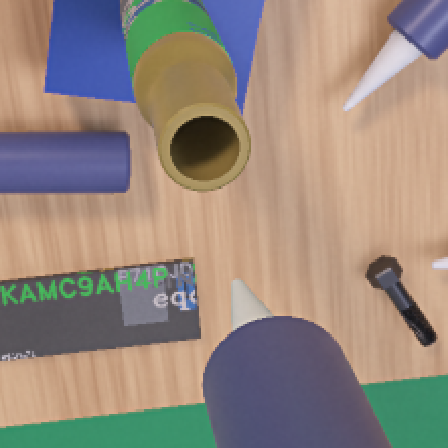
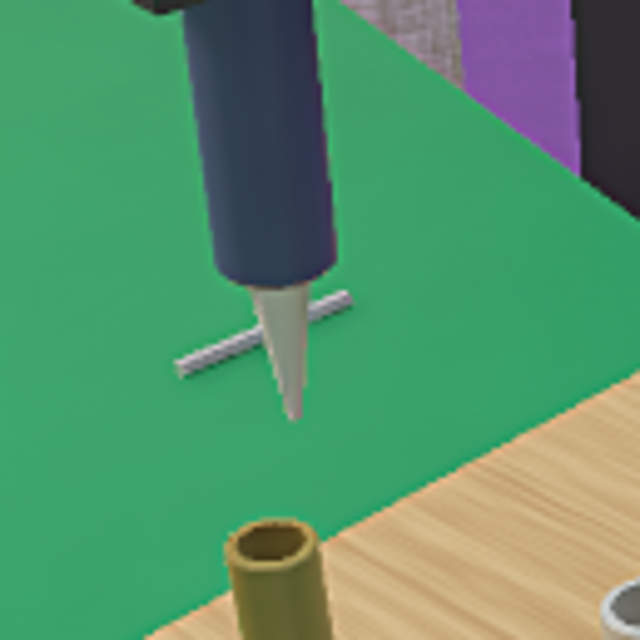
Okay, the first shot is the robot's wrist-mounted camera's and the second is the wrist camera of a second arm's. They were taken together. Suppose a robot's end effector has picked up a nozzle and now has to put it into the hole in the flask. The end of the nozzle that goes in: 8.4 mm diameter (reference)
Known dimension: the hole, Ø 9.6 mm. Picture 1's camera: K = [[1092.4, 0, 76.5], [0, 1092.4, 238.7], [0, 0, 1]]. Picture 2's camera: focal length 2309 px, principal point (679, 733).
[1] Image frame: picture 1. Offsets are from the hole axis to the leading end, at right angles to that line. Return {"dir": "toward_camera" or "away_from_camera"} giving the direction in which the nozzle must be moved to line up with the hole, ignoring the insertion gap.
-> {"dir": "toward_camera"}
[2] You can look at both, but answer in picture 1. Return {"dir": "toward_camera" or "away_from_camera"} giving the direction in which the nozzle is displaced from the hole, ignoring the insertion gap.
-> {"dir": "away_from_camera"}
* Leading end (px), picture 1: (237, 284)
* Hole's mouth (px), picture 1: (205, 148)
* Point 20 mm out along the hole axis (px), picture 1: (223, 203)
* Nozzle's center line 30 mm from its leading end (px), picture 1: (291, 423)
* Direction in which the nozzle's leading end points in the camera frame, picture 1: [-0.04, -0.41, 0.91]
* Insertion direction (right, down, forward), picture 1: [0.00, -0.41, 0.91]
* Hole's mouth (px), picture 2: (271, 542)
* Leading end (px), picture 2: (295, 417)
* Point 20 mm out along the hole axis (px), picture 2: (249, 416)
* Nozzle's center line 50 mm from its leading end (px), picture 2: (250, 38)
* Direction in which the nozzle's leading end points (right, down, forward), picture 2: [0.00, 0.79, 0.61]
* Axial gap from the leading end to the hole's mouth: 23.3 mm
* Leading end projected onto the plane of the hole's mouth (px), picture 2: (318, 566)
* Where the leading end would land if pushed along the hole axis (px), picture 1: (215, 211)
